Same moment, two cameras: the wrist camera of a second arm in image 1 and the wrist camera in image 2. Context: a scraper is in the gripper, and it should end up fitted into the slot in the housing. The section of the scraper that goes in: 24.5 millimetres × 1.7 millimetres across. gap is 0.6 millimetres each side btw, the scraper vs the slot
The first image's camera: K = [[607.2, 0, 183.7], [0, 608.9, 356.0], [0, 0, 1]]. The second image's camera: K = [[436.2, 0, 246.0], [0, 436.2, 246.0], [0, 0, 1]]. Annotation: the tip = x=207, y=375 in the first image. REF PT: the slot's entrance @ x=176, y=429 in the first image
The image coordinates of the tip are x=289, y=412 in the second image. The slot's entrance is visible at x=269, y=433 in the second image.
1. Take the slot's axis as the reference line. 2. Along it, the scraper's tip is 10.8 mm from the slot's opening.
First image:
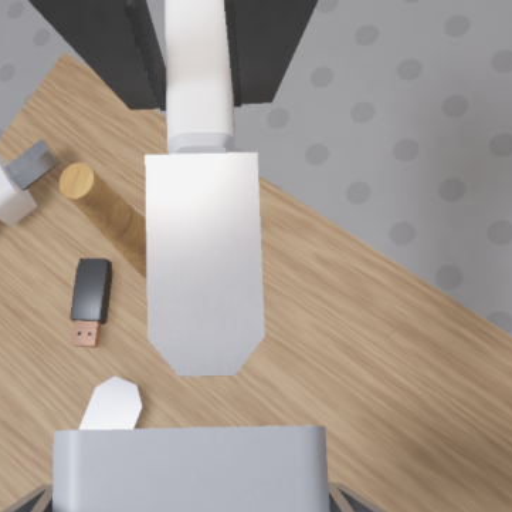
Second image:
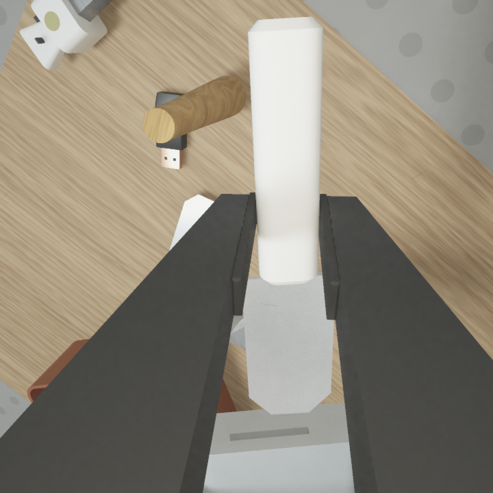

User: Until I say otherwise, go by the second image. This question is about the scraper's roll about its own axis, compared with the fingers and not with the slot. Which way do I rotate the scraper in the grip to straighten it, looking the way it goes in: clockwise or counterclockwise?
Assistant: clockwise

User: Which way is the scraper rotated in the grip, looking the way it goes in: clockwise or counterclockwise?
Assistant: counterclockwise

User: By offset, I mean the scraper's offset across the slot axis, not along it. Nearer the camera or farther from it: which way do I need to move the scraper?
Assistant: Farther from it.

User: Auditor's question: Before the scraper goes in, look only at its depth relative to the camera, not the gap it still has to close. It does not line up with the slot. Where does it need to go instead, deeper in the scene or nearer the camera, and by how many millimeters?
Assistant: Deeper in the scene, 1.2 mm

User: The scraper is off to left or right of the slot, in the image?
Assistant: Right

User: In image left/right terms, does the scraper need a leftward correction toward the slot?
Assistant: Yes

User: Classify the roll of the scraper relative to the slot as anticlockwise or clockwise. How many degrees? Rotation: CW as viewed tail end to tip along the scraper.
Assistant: 3 degrees clockwise

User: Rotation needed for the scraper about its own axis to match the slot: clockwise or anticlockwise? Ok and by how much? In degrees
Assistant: 3 degrees anticlockwise
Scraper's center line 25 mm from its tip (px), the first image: x=204, y=260
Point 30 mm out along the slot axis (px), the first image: x=174, y=288
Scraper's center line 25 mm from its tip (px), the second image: x=289, y=348
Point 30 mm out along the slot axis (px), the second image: x=266, y=361
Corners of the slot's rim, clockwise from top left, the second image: x=229, y=433, x=307, y=426, x=309, y=433, x=230, y=441
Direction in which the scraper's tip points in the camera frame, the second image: [0.05, 0.89, 0.44]
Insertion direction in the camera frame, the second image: [0.05, 0.89, 0.44]
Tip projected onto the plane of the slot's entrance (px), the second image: x=290, y=436
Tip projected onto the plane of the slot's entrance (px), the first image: x=208, y=428
